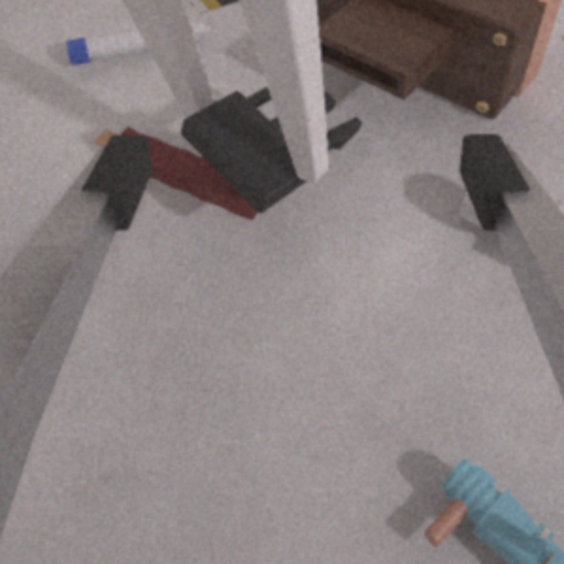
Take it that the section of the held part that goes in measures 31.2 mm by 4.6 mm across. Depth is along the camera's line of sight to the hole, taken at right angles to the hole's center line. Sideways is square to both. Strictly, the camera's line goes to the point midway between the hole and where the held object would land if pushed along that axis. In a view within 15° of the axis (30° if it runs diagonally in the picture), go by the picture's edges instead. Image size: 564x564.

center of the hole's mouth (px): (356, 65)
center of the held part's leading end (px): (328, 98)
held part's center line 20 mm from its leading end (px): (285, 126)
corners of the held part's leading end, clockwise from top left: (300, 66), (362, 122), (358, 131), (296, 76)
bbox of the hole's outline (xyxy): [318, 41, 398, 90]
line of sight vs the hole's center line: 48 deg
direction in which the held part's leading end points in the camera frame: [0.68, -0.42, 0.59]
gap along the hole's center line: 18 mm
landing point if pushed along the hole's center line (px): (360, 70)
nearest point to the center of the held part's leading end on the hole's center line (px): (324, 93)
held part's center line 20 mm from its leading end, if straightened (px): (289, 133)

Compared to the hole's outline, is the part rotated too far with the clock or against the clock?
with

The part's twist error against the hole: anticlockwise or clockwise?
The twist error is clockwise.

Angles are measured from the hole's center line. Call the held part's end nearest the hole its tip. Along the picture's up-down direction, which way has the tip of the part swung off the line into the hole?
Downward

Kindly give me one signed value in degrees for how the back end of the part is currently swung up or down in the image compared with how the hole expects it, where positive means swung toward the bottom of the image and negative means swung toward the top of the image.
-7°

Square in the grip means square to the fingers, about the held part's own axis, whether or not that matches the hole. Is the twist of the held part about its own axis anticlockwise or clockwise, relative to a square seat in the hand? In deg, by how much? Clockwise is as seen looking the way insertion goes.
32 deg clockwise
